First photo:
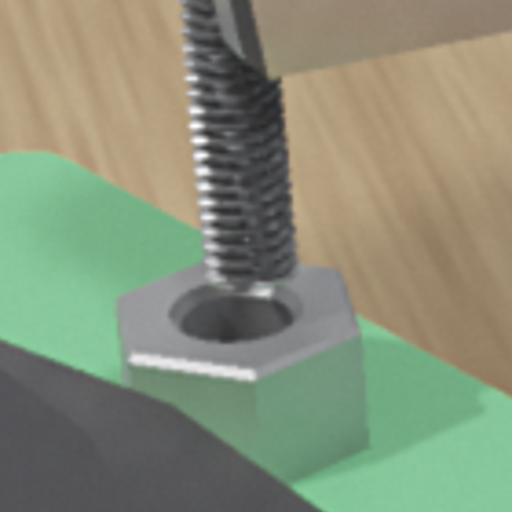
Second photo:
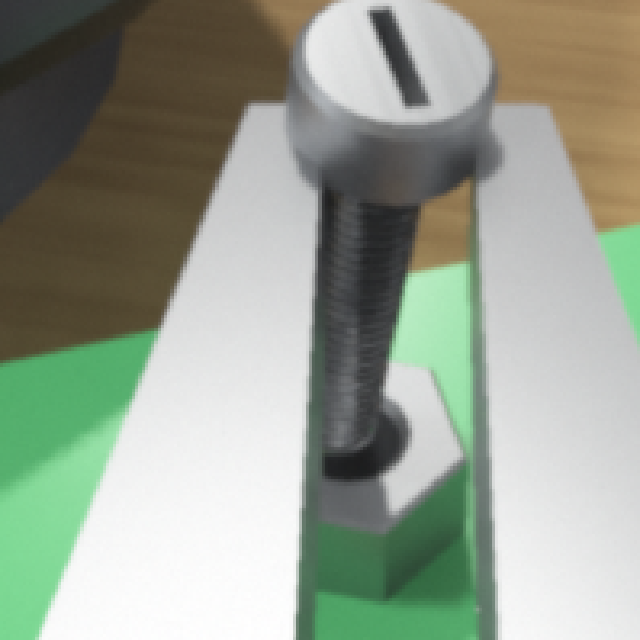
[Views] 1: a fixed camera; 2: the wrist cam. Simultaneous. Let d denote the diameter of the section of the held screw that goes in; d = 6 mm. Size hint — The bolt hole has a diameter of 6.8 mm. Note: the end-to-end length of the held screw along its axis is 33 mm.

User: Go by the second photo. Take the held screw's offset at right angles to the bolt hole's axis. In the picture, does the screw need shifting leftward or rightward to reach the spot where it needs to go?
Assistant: It needs shifting rightward.
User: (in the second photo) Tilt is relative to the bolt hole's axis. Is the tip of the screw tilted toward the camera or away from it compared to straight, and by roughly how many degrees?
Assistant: Away from the camera, 2.0°
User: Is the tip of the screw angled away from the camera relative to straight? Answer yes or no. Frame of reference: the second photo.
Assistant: yes
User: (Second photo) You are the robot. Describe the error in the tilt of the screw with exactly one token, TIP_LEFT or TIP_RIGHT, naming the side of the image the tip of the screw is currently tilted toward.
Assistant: TIP_LEFT
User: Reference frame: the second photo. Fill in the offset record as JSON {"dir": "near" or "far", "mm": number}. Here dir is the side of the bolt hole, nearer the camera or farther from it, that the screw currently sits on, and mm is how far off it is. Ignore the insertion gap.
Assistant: {"dir": "near", "mm": 0.8}
